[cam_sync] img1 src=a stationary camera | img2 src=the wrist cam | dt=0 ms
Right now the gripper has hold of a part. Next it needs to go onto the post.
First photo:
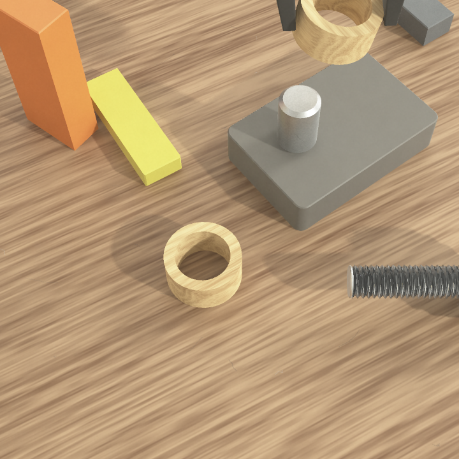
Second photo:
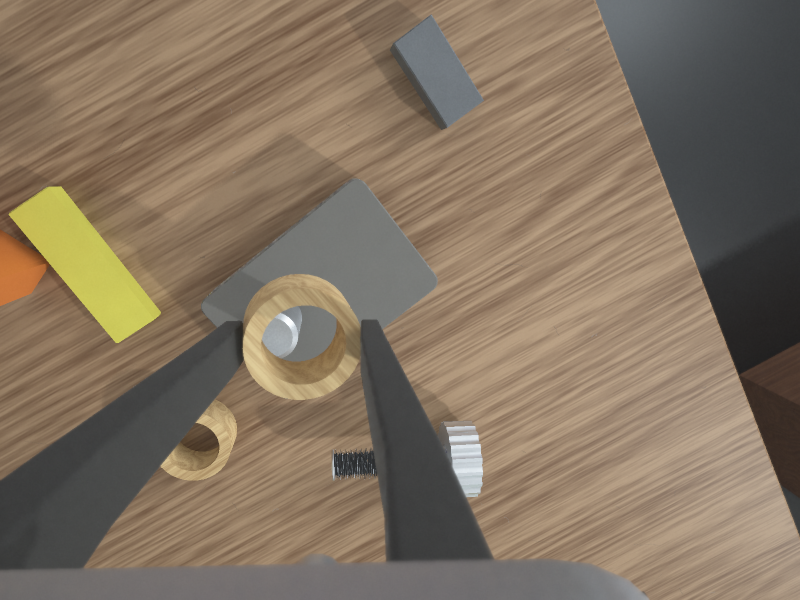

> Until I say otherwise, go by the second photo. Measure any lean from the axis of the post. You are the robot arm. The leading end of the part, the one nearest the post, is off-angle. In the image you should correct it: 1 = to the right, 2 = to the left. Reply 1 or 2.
1

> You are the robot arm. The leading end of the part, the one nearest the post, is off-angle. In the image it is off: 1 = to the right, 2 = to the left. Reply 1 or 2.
2

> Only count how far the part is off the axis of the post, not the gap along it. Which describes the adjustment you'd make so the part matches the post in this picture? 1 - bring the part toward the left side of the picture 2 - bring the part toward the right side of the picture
1

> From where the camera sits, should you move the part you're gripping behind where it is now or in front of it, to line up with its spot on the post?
Behind

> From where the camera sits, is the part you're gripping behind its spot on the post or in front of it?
In front

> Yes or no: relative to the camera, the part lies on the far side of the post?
No
